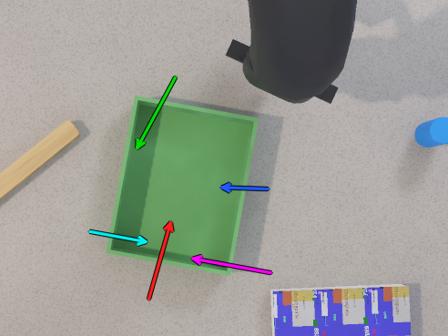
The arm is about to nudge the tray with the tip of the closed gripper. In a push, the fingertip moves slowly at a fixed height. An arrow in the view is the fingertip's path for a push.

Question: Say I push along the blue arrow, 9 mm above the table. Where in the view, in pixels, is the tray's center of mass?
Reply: [182, 185]

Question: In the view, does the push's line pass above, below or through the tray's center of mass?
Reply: Through it

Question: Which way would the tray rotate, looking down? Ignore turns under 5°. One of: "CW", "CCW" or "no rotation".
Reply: no rotation
